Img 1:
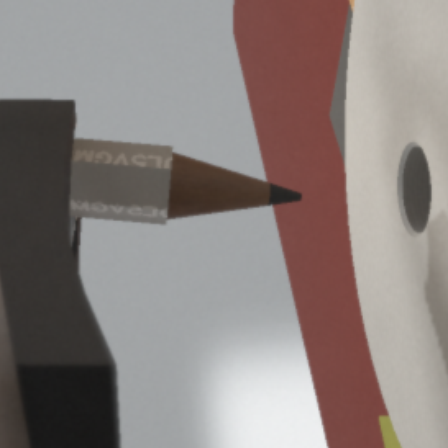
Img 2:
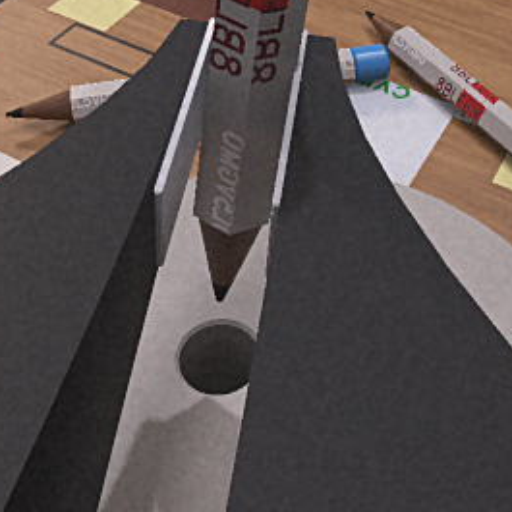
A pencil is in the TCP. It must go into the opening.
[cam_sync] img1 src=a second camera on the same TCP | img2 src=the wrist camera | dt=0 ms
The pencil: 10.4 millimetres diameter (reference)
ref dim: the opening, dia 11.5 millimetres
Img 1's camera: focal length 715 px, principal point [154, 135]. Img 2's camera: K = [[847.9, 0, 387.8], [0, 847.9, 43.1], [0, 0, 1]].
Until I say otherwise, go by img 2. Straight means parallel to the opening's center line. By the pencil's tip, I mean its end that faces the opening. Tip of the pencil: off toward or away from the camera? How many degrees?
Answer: Toward, 3°

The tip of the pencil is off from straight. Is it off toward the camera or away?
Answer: toward

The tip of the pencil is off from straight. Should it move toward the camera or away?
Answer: away

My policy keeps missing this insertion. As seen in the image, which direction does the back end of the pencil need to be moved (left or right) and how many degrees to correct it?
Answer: Left, 4 degrees

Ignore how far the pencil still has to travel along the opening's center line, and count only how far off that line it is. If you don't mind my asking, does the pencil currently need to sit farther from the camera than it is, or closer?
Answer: farther
